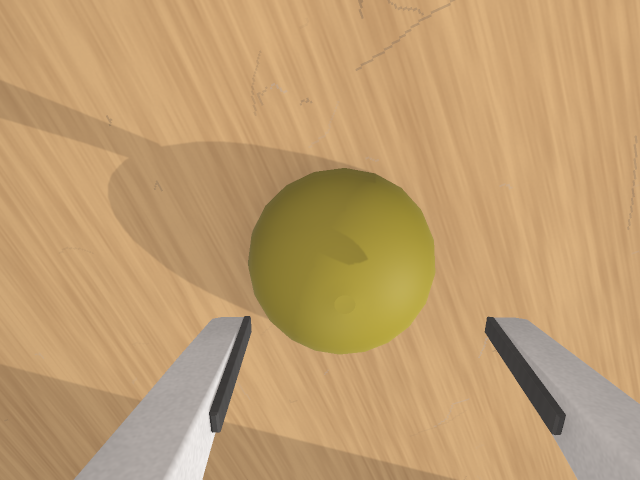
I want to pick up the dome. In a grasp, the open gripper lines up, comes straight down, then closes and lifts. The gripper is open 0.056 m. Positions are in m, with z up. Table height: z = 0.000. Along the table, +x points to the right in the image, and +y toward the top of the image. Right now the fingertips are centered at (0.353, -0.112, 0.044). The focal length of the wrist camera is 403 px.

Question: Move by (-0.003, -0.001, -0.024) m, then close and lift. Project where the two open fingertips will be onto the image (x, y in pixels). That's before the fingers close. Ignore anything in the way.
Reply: (256, 283) and (445, 283)

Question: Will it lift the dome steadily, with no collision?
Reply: No
